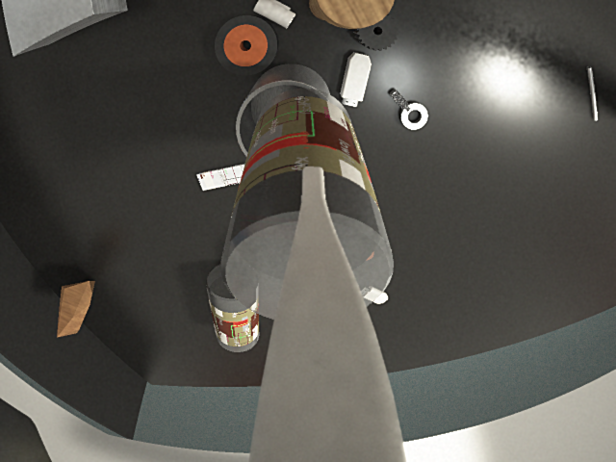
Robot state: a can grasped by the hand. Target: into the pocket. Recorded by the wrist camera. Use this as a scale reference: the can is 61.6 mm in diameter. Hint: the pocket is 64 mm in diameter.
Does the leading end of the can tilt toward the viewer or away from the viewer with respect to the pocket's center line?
toward
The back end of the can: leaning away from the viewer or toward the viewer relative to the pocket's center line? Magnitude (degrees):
4.1 deg away
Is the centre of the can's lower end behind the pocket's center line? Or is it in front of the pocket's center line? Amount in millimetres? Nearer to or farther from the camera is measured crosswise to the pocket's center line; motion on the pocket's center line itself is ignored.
3.0 mm in front
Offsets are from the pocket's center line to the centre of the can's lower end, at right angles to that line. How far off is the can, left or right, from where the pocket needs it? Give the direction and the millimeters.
11.4 mm right
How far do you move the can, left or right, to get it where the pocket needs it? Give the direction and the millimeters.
11.4 mm left
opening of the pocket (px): [286, 130]
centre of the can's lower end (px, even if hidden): [303, 132]
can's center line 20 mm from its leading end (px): [304, 146]
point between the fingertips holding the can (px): [307, 251]
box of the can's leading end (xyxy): [259, 90, 348, 169]
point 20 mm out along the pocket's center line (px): [285, 142]
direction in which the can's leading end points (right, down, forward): [-0.02, -0.68, 0.73]
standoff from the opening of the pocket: 8.5 mm
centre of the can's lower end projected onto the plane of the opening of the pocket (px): [303, 127]
